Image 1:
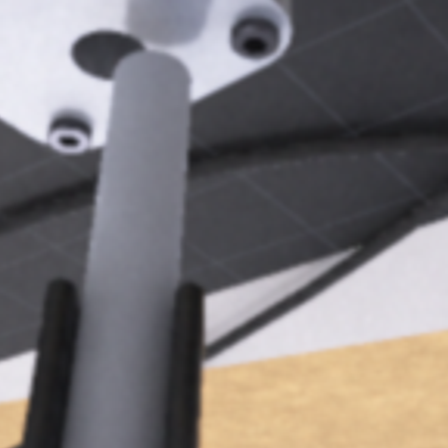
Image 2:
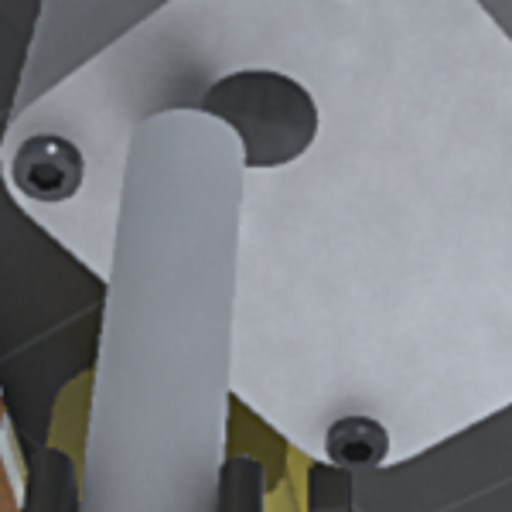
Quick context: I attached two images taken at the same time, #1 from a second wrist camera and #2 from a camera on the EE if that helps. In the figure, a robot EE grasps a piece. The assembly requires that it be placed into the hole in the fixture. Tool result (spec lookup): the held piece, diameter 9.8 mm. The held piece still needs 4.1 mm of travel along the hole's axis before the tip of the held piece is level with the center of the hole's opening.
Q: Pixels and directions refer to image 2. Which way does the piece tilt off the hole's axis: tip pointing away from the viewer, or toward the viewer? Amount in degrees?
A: Toward, 8°
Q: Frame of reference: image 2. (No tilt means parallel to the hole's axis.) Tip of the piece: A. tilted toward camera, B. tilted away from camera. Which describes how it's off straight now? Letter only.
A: A
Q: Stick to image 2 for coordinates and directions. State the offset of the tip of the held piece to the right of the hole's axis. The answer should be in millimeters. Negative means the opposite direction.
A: -5.7
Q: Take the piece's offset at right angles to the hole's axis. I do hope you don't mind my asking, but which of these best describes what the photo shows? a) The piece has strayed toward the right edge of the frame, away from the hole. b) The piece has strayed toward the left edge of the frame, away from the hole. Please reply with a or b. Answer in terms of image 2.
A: b
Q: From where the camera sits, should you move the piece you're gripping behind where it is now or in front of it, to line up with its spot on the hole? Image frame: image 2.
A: In front
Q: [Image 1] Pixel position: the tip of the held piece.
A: [153, 79]
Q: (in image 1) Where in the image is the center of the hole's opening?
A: [110, 56]
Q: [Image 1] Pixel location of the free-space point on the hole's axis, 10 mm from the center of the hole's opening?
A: [102, 119]
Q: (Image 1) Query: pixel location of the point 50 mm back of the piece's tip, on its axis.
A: [115, 441]
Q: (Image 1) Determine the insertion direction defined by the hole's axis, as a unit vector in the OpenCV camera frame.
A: [0.03, -0.84, 0.55]
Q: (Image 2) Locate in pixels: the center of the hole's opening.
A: [258, 119]
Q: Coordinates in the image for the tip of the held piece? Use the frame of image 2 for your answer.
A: [186, 152]
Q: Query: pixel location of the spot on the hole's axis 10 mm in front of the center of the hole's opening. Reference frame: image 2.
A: [252, 190]
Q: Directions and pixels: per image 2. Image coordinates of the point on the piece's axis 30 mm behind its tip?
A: [155, 442]
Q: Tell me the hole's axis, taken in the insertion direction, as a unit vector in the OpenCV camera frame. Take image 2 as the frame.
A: [0.03, -0.66, 0.75]
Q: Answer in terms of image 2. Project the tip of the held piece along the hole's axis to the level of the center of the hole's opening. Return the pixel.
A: [190, 124]
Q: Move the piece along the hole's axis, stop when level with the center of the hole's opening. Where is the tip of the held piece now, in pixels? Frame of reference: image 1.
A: [155, 54]
